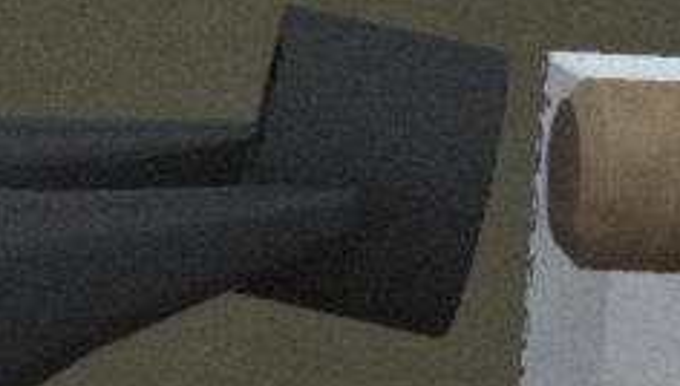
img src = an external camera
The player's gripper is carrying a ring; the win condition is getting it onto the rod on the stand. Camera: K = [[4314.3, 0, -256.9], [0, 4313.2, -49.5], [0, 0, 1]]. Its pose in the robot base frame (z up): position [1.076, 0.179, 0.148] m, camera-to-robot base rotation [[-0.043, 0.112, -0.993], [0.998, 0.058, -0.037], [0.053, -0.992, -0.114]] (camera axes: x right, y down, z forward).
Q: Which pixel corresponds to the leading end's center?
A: (474, 195)
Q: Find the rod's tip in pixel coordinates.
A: (562, 171)
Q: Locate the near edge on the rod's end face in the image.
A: (580, 172)
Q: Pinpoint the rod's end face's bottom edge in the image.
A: (559, 246)
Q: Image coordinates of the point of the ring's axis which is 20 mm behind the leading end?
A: (261, 147)
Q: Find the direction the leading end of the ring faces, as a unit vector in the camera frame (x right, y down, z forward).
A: [0.97, 0.22, -0.08]
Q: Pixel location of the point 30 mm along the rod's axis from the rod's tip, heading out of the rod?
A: (237, 156)
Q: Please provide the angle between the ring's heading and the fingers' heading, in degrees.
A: 24°
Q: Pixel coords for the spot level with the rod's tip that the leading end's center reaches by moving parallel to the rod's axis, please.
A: (550, 198)
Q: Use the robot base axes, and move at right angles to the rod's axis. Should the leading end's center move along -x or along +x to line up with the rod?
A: +x
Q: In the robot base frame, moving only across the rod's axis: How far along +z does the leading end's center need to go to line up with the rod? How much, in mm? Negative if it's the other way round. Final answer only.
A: +3.2
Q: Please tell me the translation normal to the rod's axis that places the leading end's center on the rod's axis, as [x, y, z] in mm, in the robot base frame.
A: [4.0, 0.3, 3.2]
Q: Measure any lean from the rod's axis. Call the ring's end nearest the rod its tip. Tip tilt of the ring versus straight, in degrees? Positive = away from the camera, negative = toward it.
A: -7°
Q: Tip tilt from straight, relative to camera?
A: 7° toward the camera.
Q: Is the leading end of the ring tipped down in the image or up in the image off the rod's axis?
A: Down
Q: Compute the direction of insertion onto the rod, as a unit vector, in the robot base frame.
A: [-0.08, 1.00, 0.00]
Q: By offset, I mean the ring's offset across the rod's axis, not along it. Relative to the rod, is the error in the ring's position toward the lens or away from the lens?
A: Away from the lens
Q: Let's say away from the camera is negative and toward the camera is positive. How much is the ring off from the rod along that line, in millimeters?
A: -4.4 mm
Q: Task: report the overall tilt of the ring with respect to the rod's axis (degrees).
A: 12°
